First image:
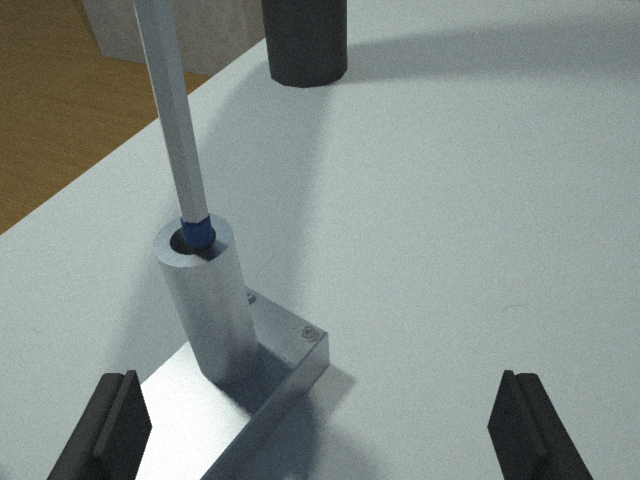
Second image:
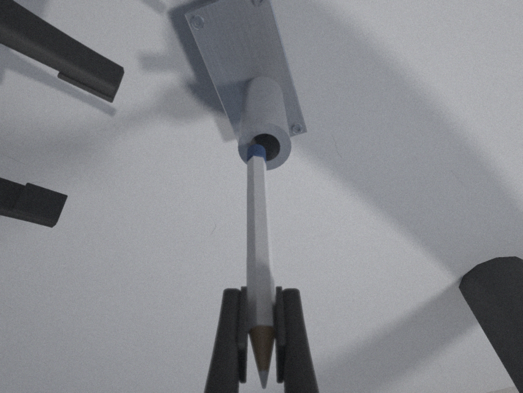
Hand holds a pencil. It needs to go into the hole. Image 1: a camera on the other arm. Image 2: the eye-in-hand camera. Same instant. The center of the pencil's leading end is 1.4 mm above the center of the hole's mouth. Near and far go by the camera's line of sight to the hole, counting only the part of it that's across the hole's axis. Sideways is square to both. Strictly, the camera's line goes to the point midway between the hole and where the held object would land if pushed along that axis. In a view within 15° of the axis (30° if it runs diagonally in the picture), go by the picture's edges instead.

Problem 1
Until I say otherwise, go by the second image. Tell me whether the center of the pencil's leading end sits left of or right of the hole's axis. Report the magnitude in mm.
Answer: left, 4 mm
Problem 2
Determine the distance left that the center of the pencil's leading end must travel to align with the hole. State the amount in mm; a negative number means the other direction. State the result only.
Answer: -4
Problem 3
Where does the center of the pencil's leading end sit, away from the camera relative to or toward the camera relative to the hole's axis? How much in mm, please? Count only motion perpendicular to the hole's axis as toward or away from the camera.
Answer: away, 1 mm
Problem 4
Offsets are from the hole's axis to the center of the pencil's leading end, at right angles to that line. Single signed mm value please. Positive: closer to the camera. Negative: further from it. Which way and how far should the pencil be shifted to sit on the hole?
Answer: 1
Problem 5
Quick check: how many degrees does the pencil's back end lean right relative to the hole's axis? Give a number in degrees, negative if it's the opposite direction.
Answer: 1
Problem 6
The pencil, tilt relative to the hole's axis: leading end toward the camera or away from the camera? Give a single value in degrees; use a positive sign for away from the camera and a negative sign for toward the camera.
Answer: -4
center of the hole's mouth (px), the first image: (193, 238)
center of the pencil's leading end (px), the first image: (199, 240)
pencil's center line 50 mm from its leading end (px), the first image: (166, 74)
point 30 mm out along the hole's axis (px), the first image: (167, 154)
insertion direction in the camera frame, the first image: [0.05, 0.72, 0.69]
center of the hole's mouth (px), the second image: (264, 147)
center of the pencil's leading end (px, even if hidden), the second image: (256, 150)
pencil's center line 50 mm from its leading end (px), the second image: (258, 234)
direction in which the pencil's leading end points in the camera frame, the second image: [-0.03, -0.65, 0.76]
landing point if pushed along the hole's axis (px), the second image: (256, 149)
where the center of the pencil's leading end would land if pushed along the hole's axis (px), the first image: (200, 244)
